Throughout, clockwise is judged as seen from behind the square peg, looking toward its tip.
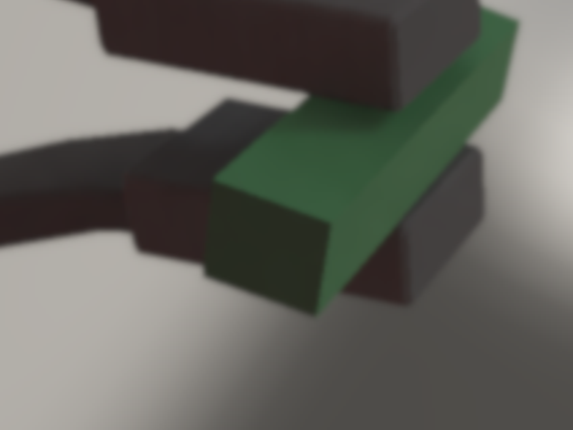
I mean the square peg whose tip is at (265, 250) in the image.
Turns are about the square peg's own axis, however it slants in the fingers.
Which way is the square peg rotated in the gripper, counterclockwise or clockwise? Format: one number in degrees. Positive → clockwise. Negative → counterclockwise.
-12
